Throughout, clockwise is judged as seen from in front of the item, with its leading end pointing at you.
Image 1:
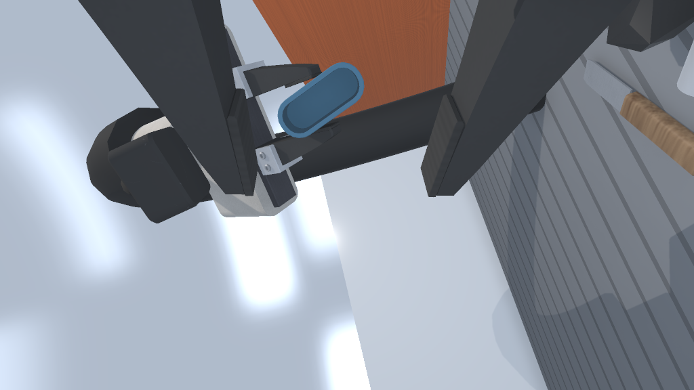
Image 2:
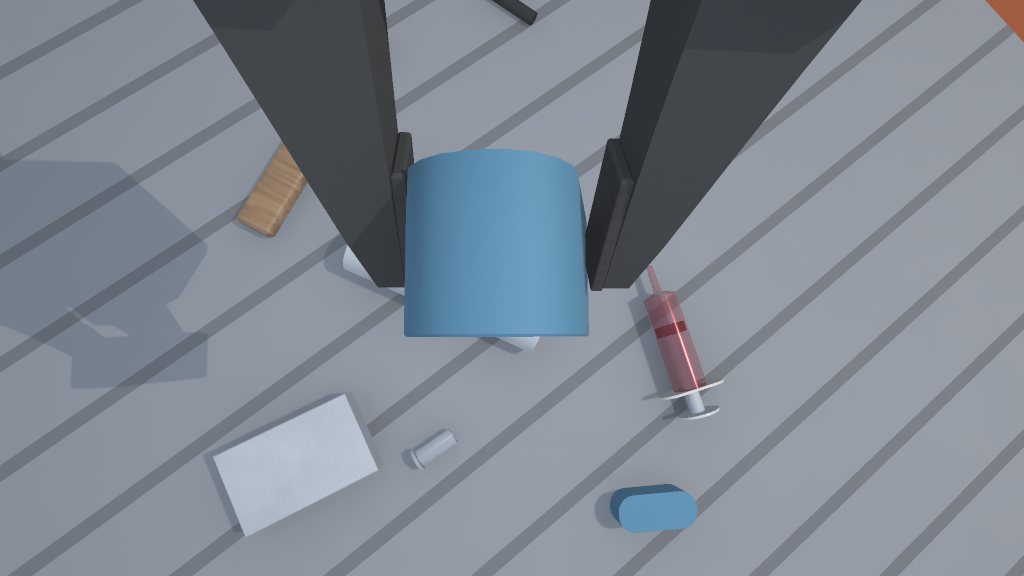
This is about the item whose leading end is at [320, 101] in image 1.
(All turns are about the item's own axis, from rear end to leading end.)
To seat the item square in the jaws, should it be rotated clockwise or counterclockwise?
Clockwise

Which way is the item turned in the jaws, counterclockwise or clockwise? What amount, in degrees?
Counterclockwise, 15°
